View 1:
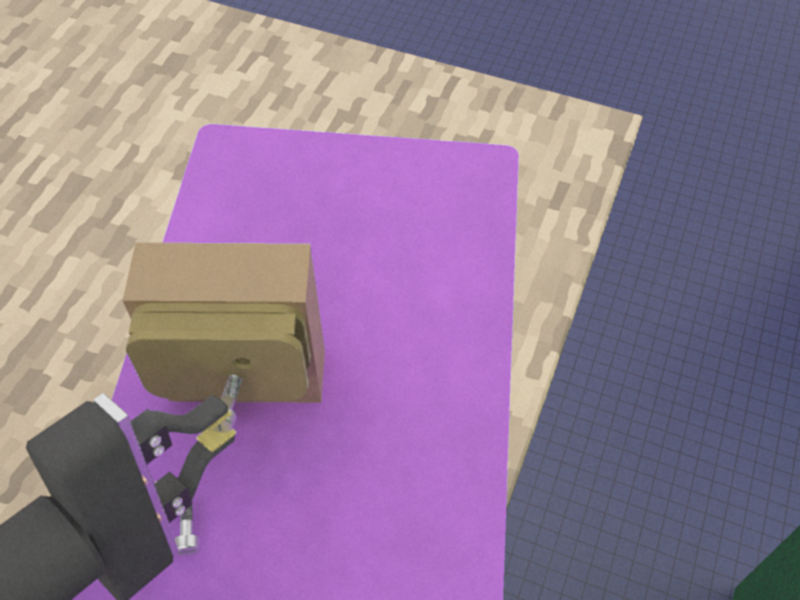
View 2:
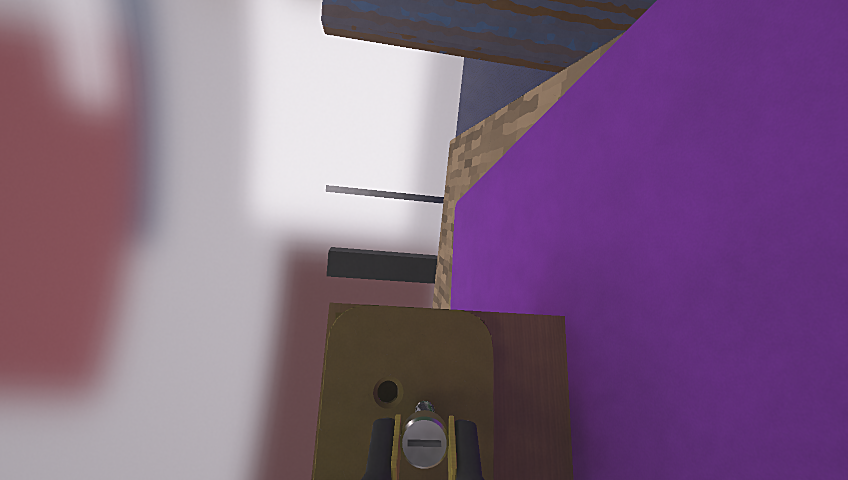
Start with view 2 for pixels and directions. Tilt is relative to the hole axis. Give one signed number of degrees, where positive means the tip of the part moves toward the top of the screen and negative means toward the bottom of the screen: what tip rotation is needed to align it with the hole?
-7
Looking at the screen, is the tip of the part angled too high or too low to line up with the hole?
Too high
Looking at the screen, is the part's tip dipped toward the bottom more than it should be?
No
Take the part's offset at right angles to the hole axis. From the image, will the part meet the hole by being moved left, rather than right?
Yes
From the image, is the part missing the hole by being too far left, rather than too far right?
No
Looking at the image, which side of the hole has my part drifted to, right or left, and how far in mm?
Right, 14.3 mm
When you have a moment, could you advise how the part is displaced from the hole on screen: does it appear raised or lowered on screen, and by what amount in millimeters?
Lowered, 6.9 mm
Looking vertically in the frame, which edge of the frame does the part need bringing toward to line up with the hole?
The top edge
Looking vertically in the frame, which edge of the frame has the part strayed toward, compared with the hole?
The bottom edge
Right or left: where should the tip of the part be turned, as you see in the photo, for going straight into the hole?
left
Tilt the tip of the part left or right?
Left
